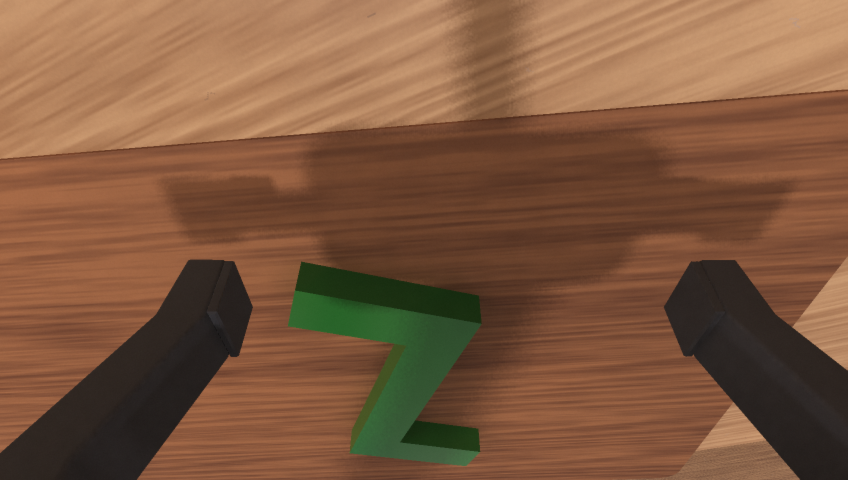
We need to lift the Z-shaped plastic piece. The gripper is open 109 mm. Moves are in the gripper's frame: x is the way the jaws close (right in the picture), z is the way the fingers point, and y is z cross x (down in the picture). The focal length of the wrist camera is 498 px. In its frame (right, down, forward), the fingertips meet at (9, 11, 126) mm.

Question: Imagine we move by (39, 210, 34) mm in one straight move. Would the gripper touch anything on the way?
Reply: Yes.
